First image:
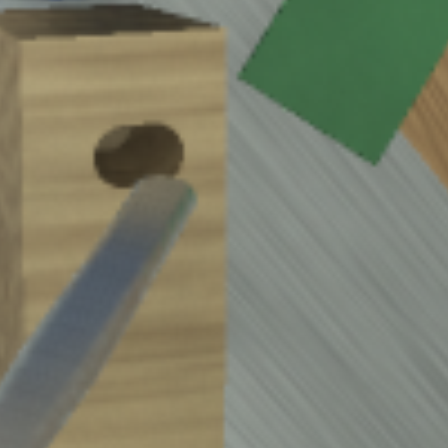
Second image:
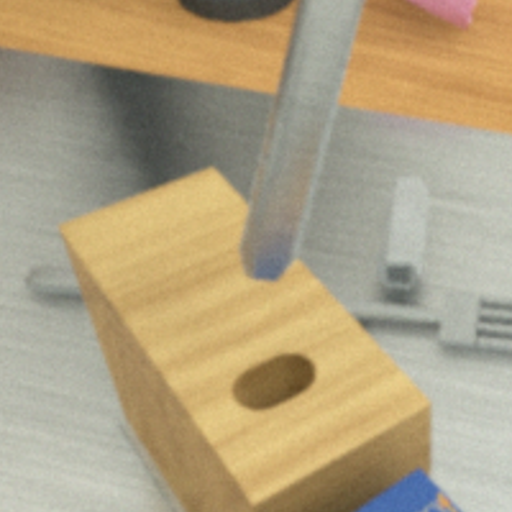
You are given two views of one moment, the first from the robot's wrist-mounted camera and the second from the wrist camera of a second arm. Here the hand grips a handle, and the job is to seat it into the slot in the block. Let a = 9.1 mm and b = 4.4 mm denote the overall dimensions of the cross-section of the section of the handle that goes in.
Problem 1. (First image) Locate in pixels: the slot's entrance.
[139, 155]

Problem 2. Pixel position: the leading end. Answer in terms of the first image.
[171, 185]

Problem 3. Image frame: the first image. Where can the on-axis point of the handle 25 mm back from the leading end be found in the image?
[130, 252]

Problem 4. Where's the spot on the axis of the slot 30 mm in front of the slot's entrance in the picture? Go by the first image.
[190, 190]

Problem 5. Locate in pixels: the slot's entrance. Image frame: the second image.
[274, 381]

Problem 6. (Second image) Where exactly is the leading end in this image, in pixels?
[262, 277]

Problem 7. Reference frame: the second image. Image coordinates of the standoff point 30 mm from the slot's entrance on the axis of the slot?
[252, 248]

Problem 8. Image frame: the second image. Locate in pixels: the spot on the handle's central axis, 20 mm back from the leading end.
[293, 152]

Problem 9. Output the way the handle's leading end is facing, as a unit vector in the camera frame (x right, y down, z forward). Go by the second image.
[-0.30, 0.90, 0.31]

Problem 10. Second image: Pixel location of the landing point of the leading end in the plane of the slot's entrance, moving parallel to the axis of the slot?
[278, 376]

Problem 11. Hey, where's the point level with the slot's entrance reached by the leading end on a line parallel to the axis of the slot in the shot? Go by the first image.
[133, 159]

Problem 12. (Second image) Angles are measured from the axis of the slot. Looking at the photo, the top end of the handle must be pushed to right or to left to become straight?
left

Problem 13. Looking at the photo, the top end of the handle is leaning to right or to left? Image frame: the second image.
right

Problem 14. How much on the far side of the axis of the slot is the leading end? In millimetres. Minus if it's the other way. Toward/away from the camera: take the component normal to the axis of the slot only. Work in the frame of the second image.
+0.9

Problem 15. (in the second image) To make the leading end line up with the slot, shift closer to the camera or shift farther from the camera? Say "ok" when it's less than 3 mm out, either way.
ok

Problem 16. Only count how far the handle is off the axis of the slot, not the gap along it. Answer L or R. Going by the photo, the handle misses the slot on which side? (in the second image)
R

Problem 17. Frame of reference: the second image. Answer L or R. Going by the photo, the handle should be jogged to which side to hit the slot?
L

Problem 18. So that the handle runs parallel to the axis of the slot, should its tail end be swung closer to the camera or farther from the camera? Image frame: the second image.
Closer

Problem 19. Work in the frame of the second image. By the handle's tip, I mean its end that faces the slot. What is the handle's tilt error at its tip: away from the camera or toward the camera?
The tip is off by 20° toward the camera.

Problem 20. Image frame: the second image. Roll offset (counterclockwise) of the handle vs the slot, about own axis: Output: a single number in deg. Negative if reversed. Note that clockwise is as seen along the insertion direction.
-12

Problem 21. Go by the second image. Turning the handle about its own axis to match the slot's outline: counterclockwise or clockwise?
Counterclockwise

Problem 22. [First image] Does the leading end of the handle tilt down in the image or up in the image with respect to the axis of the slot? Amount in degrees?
9° up

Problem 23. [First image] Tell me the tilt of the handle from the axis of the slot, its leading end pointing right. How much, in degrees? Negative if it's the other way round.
+26

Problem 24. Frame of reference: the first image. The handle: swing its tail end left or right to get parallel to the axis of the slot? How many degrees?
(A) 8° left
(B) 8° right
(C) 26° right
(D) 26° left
C
